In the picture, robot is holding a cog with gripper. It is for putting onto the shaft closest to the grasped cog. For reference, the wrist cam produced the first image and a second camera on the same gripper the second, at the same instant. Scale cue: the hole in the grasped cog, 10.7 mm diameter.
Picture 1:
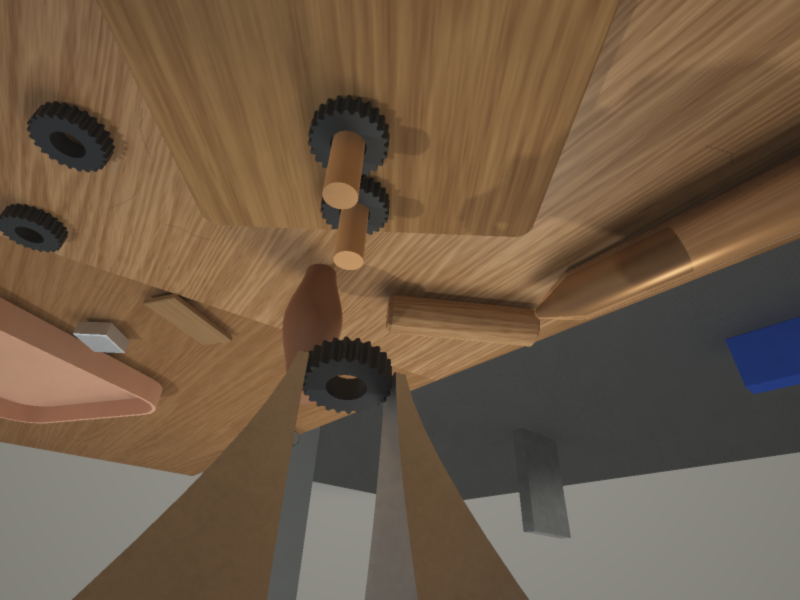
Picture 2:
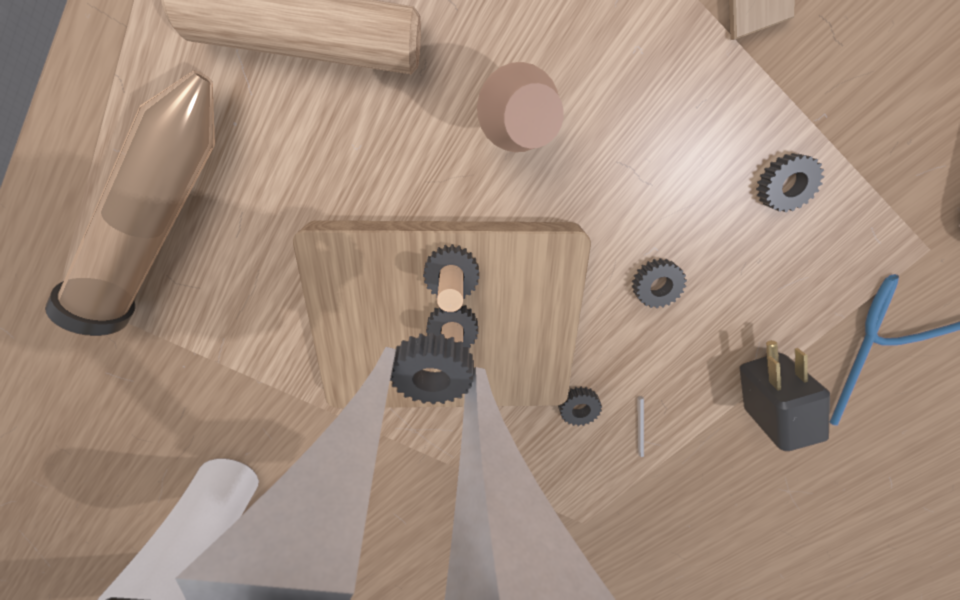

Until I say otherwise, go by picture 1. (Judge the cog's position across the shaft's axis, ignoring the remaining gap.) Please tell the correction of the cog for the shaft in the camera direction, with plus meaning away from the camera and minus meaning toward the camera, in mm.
+0.7 mm
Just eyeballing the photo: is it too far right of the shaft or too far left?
It's too far right.
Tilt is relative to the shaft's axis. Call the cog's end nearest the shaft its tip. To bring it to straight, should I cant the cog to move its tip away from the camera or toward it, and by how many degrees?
Tip toward the camera, 14°
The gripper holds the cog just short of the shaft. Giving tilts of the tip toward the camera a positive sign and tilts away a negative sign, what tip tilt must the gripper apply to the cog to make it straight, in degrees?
+14°
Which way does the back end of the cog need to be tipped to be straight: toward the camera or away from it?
The back end needs to be tipped away from the camera.
